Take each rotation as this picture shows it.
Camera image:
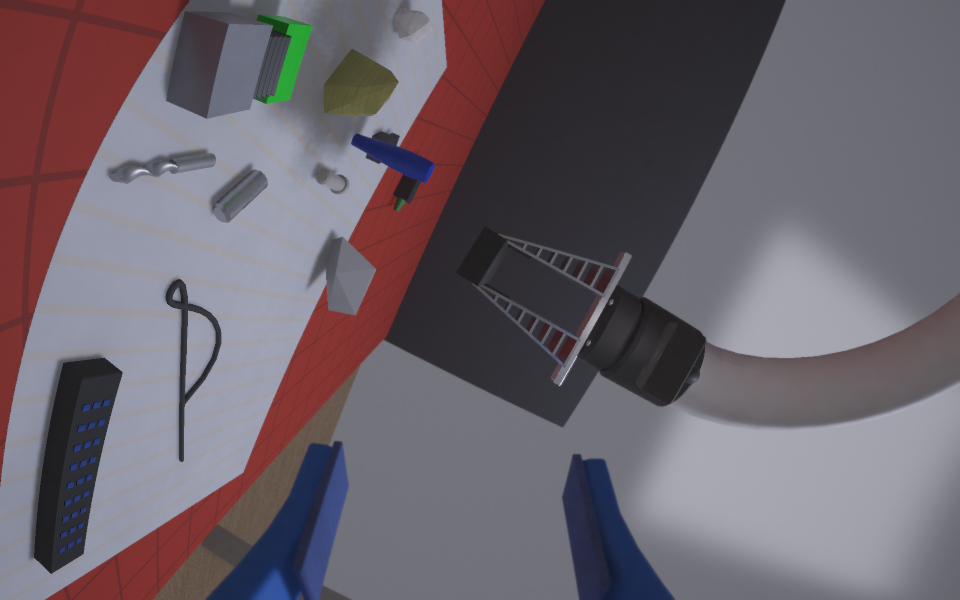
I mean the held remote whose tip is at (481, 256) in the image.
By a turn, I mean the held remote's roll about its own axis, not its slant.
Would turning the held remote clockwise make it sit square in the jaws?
no

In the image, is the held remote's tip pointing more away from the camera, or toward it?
toward
